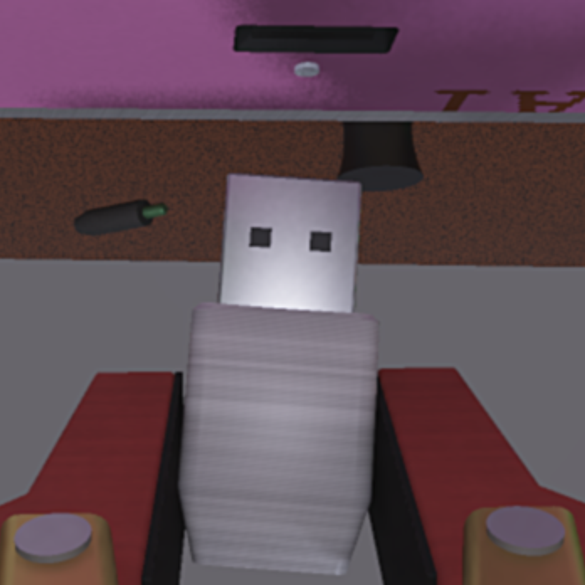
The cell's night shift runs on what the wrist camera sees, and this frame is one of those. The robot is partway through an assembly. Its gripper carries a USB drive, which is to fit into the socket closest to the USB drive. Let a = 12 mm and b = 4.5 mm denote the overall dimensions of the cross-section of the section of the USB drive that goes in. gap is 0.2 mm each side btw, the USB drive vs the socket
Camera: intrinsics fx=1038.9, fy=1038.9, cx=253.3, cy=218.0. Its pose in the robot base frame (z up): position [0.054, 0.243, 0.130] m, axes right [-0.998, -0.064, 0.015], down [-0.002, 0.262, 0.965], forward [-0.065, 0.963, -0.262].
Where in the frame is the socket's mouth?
x=314, y=39
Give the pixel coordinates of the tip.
x=293, y=182
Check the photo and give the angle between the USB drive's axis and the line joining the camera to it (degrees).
77
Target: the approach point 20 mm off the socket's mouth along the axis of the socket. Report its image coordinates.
x=323, y=294
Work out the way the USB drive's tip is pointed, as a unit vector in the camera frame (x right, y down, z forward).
[0.07, -0.98, 0.19]
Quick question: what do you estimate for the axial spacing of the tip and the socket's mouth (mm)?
6.3
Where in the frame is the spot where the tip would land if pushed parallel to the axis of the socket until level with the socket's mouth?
x=292, y=116
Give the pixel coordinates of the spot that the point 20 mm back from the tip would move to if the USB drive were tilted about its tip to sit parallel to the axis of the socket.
x=299, y=404
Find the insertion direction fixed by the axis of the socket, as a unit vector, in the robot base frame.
[0.00, 0.00, -1.00]
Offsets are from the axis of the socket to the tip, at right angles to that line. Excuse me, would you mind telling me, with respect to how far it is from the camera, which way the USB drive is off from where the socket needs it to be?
Too far from the camera
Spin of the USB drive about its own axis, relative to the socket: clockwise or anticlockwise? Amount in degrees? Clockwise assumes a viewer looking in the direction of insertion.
4° anticlockwise
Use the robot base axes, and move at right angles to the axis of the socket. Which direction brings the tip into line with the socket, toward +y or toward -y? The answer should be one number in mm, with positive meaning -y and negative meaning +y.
+16.6
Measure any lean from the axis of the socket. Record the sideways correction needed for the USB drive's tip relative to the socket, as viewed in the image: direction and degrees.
Left, 5°
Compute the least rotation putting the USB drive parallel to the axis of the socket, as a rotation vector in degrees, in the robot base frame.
[5, -5, 0]
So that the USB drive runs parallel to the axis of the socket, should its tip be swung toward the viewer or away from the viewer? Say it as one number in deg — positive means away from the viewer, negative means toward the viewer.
+4
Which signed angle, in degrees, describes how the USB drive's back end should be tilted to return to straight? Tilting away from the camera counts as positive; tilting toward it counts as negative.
-4°
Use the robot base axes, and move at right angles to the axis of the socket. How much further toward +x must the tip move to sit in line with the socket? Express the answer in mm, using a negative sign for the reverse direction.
-0.1
